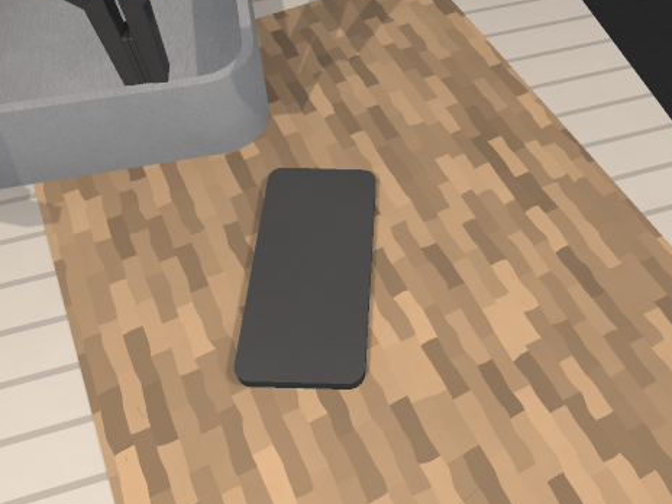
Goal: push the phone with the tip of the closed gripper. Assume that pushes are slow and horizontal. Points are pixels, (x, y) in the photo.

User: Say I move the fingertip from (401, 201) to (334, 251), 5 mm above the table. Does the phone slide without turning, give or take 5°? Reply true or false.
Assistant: false
